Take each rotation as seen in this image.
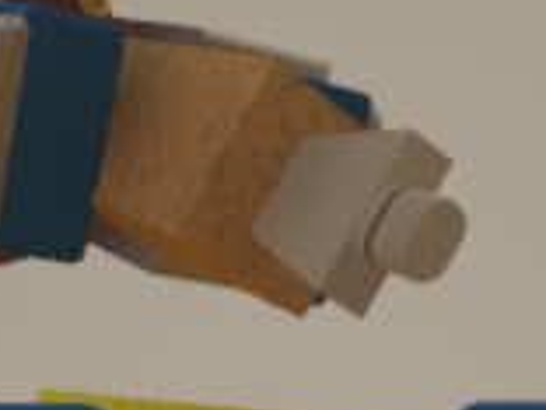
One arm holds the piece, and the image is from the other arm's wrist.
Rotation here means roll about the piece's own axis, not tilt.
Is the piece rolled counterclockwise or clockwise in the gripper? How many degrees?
Clockwise, 20°
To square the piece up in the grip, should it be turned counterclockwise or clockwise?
Counterclockwise
